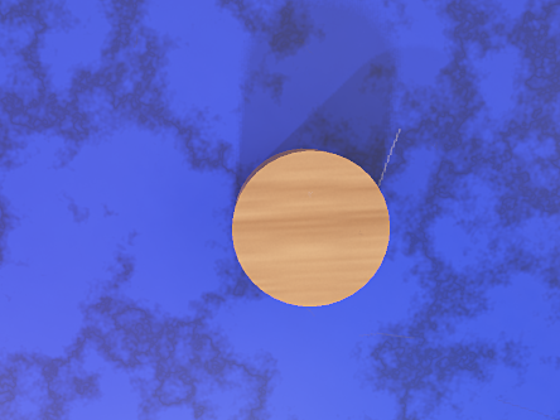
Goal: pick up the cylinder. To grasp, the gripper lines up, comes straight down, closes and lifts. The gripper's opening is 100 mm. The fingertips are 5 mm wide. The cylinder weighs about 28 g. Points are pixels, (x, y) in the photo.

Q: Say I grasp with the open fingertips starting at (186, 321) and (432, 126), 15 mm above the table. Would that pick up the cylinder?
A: Yes
